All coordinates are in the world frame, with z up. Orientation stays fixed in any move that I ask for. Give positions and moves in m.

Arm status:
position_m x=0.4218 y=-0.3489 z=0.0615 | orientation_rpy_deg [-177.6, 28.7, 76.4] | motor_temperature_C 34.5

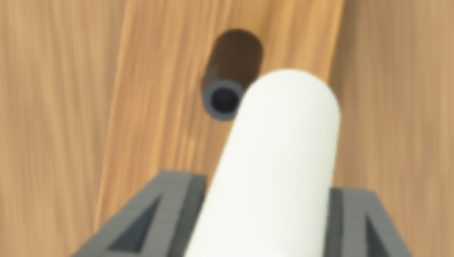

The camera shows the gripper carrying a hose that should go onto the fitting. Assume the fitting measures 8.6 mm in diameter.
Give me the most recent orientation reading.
[-177.6, 28.7, 76.4]
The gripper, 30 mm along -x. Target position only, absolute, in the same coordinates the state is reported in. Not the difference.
x=0.3918 y=-0.3489 z=0.0615
